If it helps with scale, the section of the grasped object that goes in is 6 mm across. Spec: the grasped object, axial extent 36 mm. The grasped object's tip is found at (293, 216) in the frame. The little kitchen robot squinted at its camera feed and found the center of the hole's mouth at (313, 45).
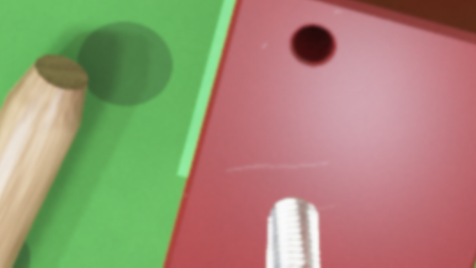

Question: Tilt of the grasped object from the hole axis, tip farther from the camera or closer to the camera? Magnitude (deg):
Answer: 2.8° closer
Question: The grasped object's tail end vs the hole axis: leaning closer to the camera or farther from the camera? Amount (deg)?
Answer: 2.8° farther
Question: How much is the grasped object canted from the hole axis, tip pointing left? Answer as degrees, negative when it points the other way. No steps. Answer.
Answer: 4.7
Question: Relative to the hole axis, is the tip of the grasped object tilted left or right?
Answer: Left
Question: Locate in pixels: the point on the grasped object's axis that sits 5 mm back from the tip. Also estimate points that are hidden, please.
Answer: (293, 244)
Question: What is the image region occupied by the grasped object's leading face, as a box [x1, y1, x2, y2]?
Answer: [270, 197, 315, 234]
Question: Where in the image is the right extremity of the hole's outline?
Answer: (333, 48)
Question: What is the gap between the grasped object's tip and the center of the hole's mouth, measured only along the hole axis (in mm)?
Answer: 44.6
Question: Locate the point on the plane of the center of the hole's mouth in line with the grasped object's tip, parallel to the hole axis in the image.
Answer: (313, 45)
